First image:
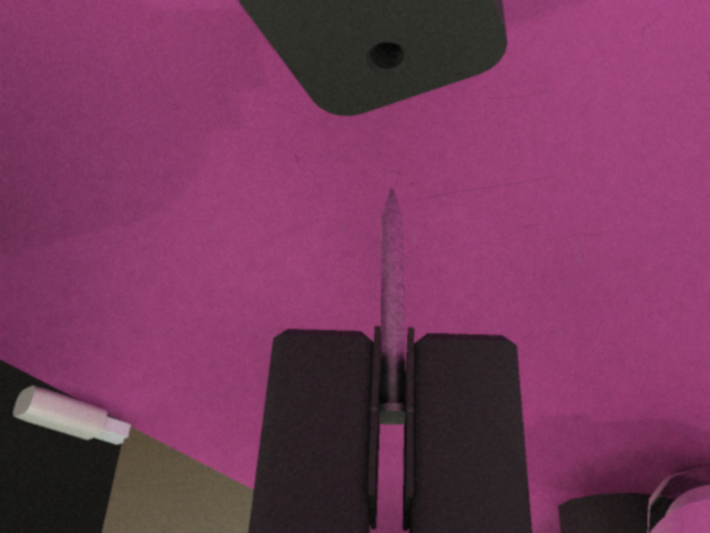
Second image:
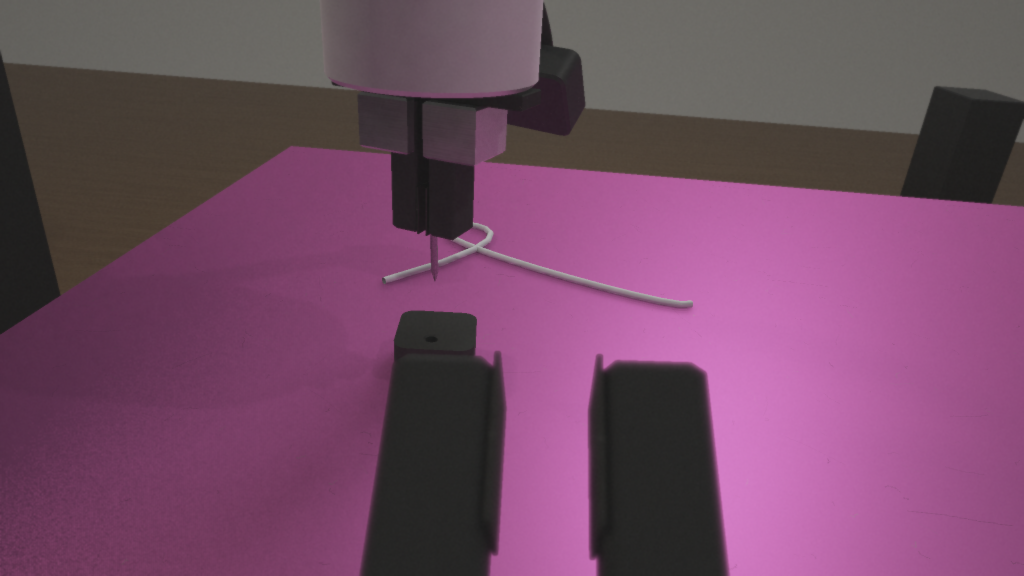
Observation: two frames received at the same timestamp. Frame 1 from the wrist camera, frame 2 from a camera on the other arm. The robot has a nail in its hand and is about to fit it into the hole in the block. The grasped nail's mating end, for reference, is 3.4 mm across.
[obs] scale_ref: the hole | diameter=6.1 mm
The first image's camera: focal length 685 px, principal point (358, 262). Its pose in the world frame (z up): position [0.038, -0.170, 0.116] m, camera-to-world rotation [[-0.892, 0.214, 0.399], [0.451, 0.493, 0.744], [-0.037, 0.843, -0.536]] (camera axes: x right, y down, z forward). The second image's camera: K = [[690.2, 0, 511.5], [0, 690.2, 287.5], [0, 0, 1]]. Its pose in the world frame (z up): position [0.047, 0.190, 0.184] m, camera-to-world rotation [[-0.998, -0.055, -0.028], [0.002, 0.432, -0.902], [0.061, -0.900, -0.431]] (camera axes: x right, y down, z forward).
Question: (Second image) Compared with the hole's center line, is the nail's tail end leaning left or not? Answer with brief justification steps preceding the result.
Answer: Tip at (435, 281)
20 mm back along its center line: (433, 242)
If it were straight, that would be at (435, 240)
The difference has a component of 1.8 px left
At about 2.28 px/mm, that's 1.8 / 2.28 = 0.8 mm
Its tail end leans asin(0.8 / 20) = 2° that way, so its tip points right
So: yes
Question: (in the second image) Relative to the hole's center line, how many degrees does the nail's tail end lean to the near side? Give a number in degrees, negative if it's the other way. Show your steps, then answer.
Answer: Tip at (435, 281)
20 mm back along its center line: (433, 242)
If it were straight, that would be at (435, 240)
The difference has a component of 1.6 px to the near side
At about 0.85 px/mm, that's 1.6 / 0.85 = 1.9 mm
Its tail end leans asin(1.9 / 20) = 5° that way, so its tip points to the far side
So: 5
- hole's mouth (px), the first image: (387, 58)
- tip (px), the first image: (392, 189)
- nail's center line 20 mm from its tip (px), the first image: (392, 309)
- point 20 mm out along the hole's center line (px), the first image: (385, 142)
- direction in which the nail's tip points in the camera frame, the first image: [0.02, -0.89, 0.45]
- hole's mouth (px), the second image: (431, 338)
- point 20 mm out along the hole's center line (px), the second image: (431, 300)
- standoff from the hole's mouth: 30.1 mm
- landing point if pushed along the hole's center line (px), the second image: (434, 338)
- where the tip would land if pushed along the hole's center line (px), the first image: (394, 56)
